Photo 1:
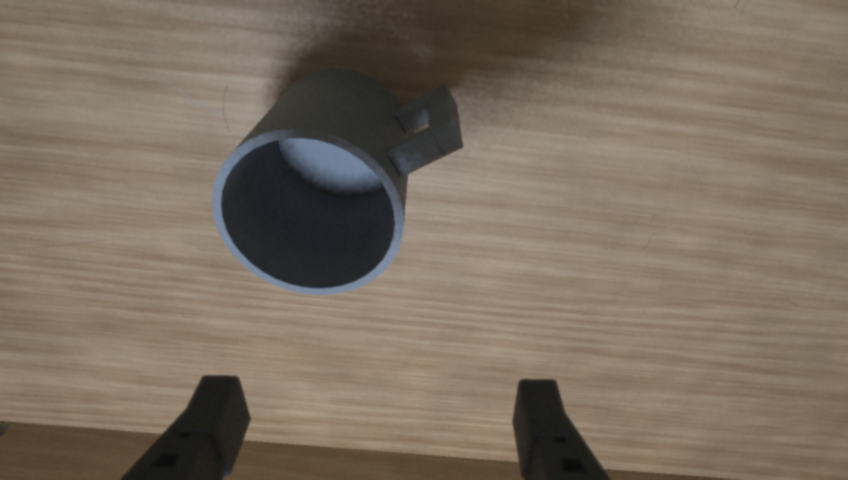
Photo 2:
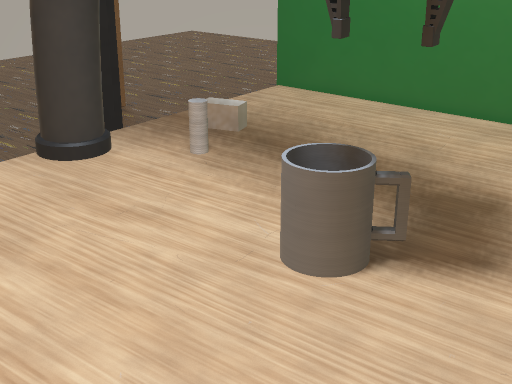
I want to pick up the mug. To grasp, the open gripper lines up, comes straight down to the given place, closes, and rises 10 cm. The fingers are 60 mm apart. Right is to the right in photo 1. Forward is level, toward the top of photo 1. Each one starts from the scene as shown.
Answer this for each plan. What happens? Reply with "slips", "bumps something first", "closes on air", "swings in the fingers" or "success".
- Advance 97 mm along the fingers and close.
success
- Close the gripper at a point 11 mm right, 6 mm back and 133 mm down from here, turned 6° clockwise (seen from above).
success
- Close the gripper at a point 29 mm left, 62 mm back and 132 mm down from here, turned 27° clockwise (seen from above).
closes on air
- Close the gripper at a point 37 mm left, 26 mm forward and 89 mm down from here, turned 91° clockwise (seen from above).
closes on air
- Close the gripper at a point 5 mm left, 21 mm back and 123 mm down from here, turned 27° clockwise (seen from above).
success
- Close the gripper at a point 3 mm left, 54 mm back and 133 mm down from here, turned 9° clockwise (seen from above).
bumps something first
